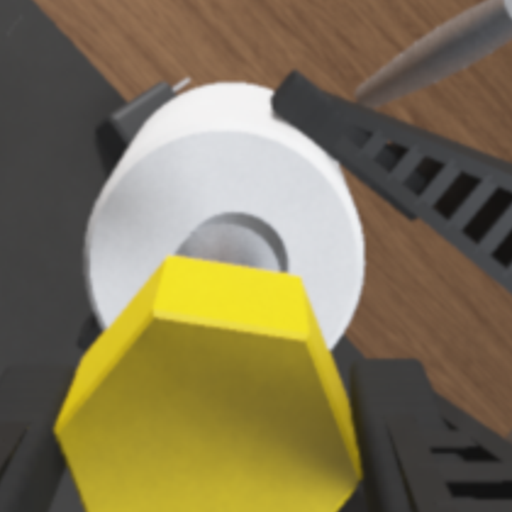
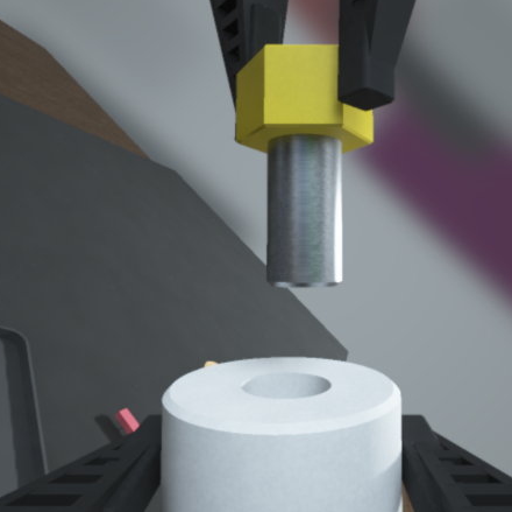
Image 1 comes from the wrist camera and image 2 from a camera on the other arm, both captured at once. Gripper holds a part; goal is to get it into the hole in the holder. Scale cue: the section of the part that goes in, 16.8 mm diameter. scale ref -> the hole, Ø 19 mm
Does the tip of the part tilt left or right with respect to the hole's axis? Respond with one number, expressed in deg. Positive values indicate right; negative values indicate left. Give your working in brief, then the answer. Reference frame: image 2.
Tip at (304, 285)
30 mm back along its center line: (304, 152)
If it were straight, that would be at (304, 152)
The difference has a component of 0.1 px right
At about 4.4 px/mm, that's 0.1 / 4.4 = 0.0 mm
Its tail end leans asin(0.0 / 30) = 0° that way
So: 0
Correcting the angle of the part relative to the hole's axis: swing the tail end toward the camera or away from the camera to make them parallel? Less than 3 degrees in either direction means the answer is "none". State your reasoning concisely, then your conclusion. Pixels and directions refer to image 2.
If it were straight, the part would be seen about 86° from end-on
It's seen about 86° from end-on
Its tail end leans 86 - 86 = 0°
So: none
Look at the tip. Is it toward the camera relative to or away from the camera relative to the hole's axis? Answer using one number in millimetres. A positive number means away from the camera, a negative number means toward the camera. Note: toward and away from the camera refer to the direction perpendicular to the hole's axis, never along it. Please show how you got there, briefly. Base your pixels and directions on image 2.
Image 2: tip at (304, 285), hole at (286, 384)
Image 1: tip at (224, 276), hole at (234, 265)
Let g be the gap along the axis, d the offset away from image 2's camera, and s the offset to the right in image 2
s ≈ 3.8 mm
In image 2 it looks 20.8 mm out along the axis: 0.96 g + 0.27 d - 0.01 s = 20.8
In image 1 it looks -1.4 mm across the axis (right is positive): -0.83 d + 0.56 s = -1.4
Solving: g = 20.5 mm, d = 4.3 mm
So: 4.3
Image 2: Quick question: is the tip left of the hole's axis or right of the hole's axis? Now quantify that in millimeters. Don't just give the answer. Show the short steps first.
Tip at (304, 285), hole at (286, 384)
Gap along the axis ≈ 20.4 mm
Pushed straight in, it lands at (304, 378)
Its miss has a component of 17.6 px right
Scale that way ≈ 4.65 px/mm
Offset = 17.6 / 4.65 = 3.8 mm
So: right, 3.8 mm
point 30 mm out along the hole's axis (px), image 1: (229, 340)
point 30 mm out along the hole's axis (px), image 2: (287, 241)
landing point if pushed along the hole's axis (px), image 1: (228, 233)
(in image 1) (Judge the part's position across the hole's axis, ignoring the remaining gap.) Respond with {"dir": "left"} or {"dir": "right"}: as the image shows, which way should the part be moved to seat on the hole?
{"dir": "right"}
